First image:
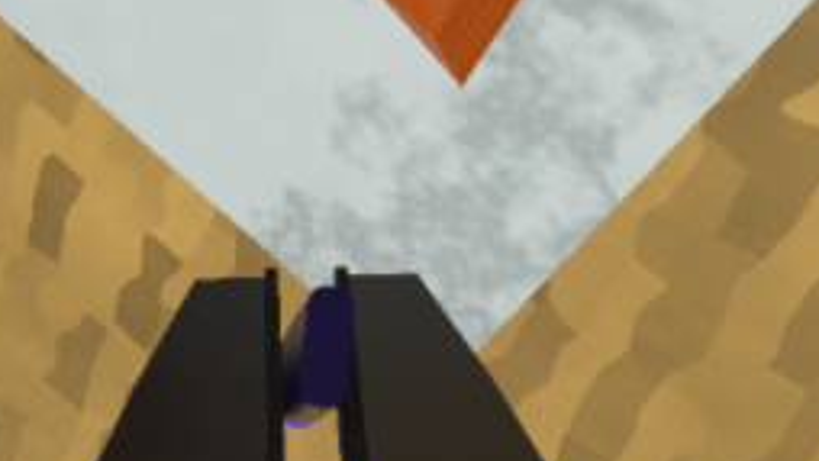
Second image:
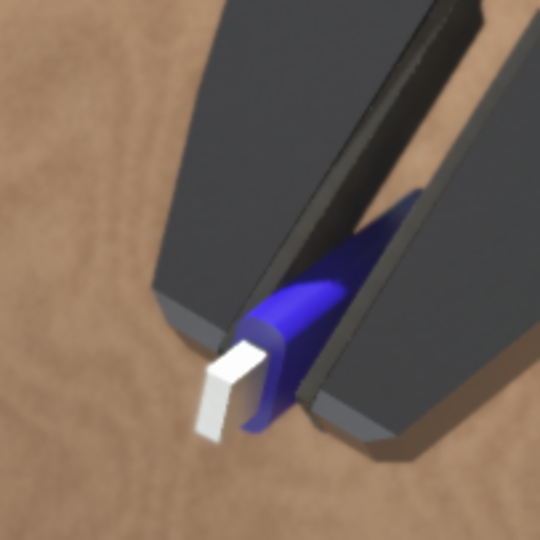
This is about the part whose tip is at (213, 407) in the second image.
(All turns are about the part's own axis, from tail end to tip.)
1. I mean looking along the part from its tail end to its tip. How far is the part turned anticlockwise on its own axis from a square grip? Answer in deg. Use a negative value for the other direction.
-8
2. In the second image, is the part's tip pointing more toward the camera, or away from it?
toward
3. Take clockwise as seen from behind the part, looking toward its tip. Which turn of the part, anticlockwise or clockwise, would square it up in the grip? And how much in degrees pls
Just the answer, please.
8° anticlockwise
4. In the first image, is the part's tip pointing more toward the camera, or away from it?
away
